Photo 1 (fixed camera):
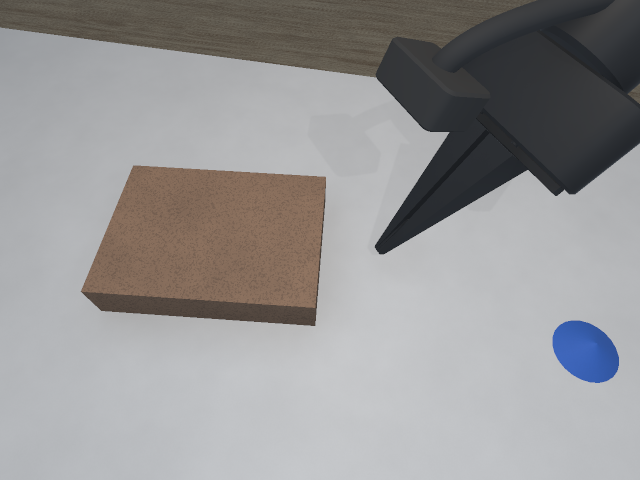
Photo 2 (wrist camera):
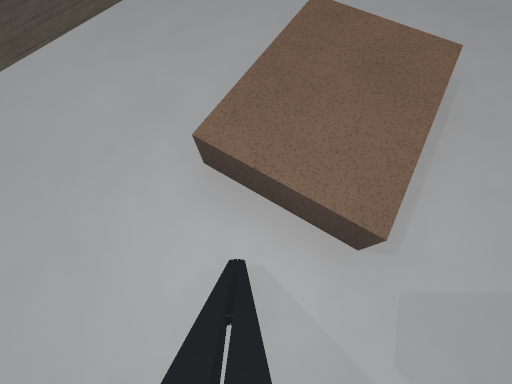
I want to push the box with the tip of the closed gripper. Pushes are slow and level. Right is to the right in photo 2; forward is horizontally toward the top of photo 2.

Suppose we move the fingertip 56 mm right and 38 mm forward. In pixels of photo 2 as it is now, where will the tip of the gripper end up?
(331, 198)

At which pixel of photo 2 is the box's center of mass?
(333, 104)

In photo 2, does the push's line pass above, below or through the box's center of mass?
Below it

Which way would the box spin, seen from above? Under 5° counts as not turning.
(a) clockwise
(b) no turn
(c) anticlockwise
c

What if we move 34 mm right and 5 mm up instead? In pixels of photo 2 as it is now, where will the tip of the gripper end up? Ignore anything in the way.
(301, 262)

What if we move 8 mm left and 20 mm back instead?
(220, 302)

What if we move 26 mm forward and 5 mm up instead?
(238, 215)
